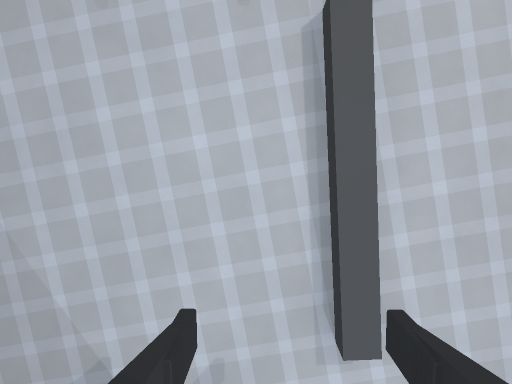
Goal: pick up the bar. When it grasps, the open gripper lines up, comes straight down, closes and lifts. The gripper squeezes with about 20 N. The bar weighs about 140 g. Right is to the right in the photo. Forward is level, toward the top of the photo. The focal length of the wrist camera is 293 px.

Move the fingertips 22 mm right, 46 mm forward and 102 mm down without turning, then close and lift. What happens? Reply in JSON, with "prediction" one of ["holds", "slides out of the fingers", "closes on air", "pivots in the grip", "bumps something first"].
{"prediction": "bumps something first"}

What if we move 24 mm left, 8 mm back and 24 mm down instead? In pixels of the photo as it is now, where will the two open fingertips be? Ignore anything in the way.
(158, 315) and (311, 316)

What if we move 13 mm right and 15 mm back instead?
(232, 367) and (420, 369)

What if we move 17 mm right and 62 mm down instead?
(249, 271) and (370, 272)

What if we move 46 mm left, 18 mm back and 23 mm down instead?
(111, 337) and (262, 338)
